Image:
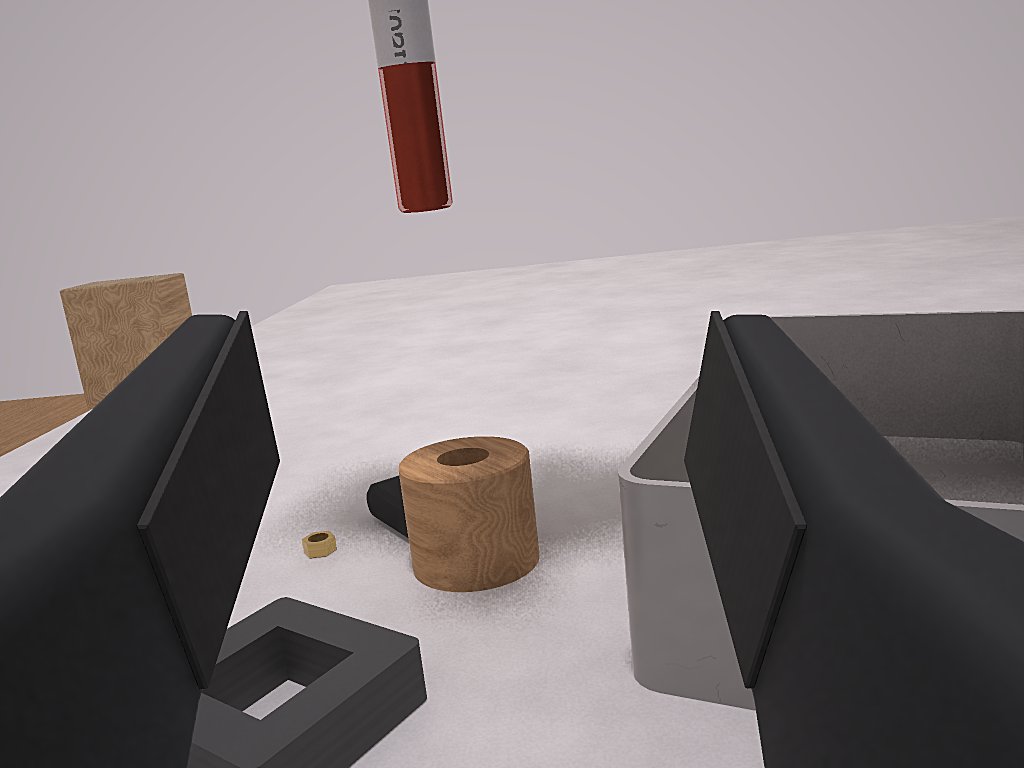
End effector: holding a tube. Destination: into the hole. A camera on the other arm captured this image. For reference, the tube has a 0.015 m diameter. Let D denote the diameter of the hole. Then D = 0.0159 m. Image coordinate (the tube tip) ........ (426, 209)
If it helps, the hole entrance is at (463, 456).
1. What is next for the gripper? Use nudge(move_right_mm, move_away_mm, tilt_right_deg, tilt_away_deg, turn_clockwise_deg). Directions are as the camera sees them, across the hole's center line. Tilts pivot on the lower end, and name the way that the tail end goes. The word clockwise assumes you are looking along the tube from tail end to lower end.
nudge(1.6, 4.3, 0, 4, 0)
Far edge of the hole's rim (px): (461, 448)
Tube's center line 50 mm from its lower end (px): (399, 9)
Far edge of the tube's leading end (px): (425, 206)
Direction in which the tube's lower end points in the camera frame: [0.11, 0.94, 0.31]
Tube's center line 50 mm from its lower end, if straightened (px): (401, 11)
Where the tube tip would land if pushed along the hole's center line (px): (458, 461)
